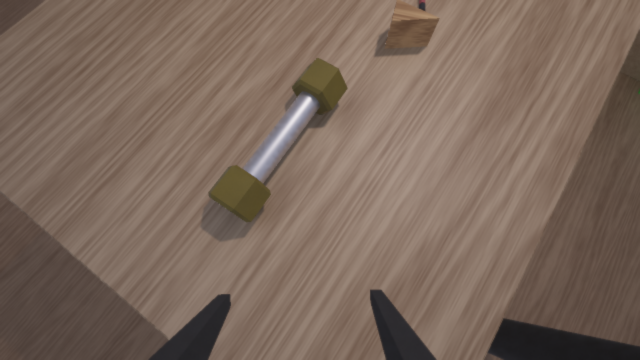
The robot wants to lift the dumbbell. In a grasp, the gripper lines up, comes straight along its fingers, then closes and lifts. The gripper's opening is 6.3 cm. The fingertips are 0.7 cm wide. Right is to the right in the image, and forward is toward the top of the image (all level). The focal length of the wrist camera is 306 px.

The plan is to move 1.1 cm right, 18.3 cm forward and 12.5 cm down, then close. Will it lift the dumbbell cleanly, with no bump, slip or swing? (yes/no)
no

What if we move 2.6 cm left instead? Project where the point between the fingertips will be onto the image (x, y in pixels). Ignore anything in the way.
[242, 297]
